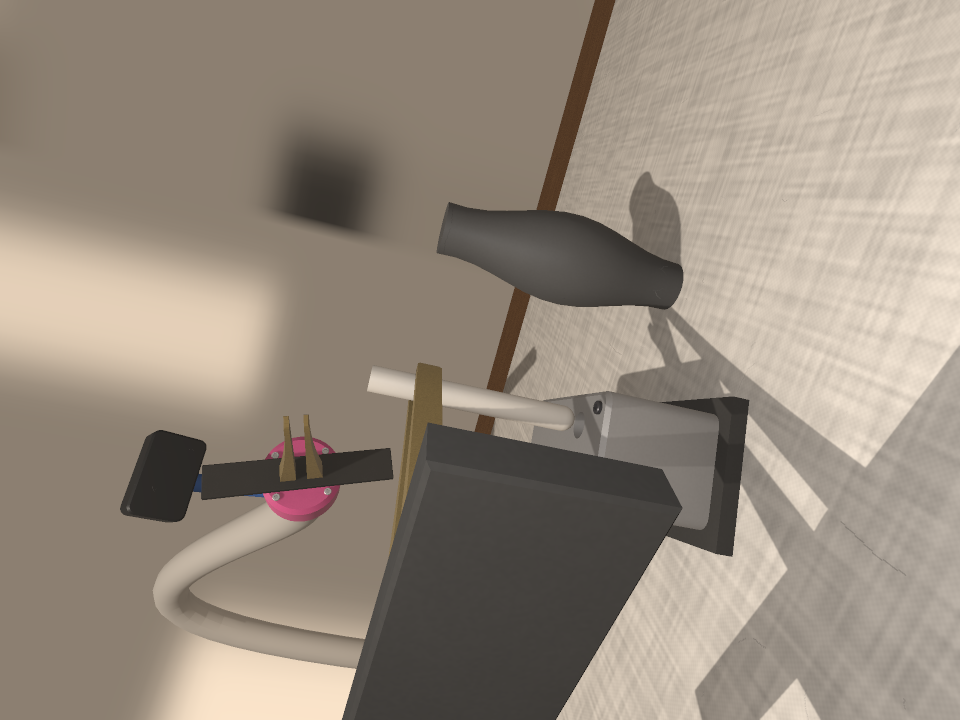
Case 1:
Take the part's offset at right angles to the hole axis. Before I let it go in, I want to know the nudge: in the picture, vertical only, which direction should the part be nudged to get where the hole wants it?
Down
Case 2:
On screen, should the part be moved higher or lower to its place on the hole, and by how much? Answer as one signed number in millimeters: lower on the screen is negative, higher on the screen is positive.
-1.1 mm
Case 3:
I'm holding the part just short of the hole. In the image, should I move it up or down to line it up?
down
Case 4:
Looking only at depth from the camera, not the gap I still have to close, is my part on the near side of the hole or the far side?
It's on the near side.
